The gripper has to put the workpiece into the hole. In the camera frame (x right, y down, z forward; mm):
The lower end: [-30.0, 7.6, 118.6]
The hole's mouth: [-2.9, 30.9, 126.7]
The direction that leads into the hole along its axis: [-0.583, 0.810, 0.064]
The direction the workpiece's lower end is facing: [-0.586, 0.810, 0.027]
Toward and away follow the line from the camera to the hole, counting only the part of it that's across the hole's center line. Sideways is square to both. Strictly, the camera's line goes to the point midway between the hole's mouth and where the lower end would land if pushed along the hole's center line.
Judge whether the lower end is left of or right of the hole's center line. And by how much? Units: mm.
Left, 36 mm
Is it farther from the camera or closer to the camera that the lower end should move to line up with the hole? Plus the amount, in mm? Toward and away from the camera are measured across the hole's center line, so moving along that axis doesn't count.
Farther, 7 mm
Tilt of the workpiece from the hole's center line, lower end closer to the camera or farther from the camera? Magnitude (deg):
Closer, 2°
